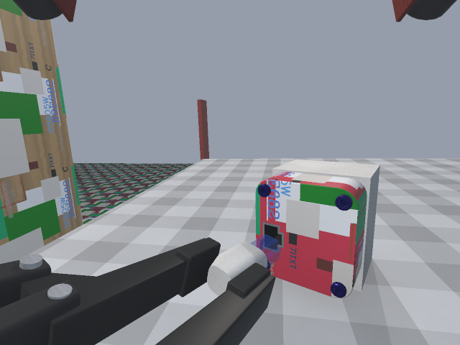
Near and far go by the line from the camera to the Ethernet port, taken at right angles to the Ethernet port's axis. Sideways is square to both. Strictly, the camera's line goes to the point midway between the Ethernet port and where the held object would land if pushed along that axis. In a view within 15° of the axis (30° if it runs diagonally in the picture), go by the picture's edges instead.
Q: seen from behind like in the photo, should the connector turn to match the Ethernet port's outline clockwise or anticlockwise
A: anticlockwise
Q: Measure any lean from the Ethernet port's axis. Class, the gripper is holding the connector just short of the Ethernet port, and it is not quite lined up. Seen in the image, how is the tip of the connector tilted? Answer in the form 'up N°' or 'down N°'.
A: down 5°
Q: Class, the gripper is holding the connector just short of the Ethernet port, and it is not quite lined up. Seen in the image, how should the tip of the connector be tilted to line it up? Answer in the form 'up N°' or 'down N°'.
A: up 5°
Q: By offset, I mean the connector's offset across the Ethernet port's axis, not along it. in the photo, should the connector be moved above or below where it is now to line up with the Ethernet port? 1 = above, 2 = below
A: 1
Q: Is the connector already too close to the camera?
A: Yes
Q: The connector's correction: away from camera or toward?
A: Away from the camera.
